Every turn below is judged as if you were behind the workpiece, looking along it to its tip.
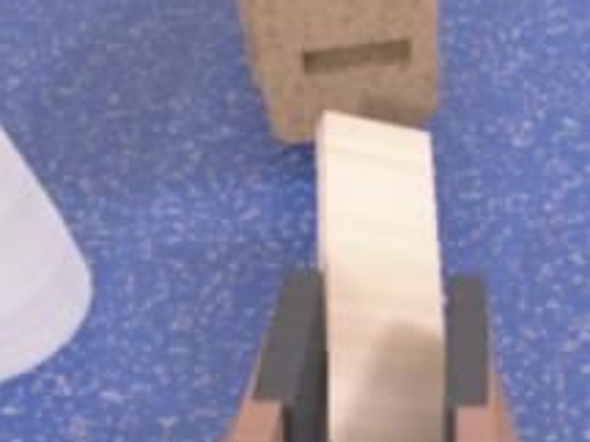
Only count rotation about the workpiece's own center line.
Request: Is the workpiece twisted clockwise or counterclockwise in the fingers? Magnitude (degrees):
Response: Clockwise, 21 deg

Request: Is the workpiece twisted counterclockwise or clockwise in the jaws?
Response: Clockwise
